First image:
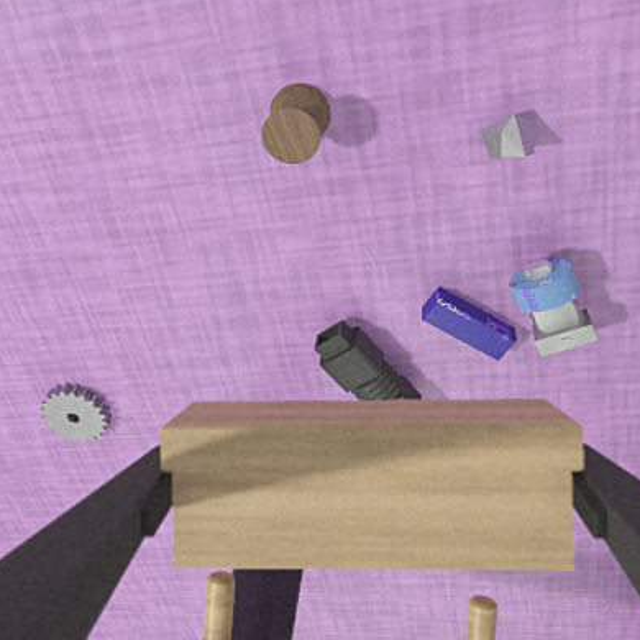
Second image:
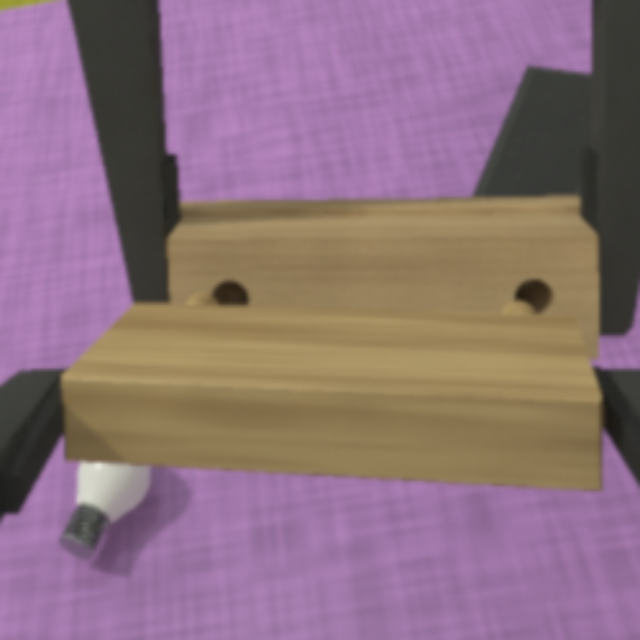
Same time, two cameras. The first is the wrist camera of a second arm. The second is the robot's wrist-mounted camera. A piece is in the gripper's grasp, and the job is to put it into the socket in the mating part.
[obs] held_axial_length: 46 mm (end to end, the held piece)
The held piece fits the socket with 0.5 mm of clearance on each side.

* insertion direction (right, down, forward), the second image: [0.11, -0.07, 0.99]
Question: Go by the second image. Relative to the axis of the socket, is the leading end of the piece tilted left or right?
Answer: right
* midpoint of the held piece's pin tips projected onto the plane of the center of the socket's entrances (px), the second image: [357, 299]
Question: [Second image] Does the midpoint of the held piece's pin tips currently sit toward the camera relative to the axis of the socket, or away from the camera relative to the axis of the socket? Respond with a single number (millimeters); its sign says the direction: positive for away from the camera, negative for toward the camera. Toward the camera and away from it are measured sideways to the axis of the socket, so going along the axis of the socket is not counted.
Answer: 0
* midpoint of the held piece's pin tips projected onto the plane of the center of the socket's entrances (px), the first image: [350, 546]
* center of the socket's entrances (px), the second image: [379, 298]
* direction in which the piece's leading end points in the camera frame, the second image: [0.19, -0.07, 0.98]
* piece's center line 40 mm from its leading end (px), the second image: [326, 412]
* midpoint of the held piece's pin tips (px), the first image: [350, 587]
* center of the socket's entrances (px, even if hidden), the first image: [369, 546]
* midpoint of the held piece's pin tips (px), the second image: [356, 312]
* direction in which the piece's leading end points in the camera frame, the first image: [0.07, -1.00, 0.02]
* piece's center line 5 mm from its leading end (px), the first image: [349, 615]
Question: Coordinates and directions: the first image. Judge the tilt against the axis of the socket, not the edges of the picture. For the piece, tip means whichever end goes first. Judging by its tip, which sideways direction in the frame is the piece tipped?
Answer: Right
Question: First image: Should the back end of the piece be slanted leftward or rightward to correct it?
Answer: It should be slanted rightward.
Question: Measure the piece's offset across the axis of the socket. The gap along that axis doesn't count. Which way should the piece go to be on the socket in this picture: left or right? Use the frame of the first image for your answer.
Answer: right
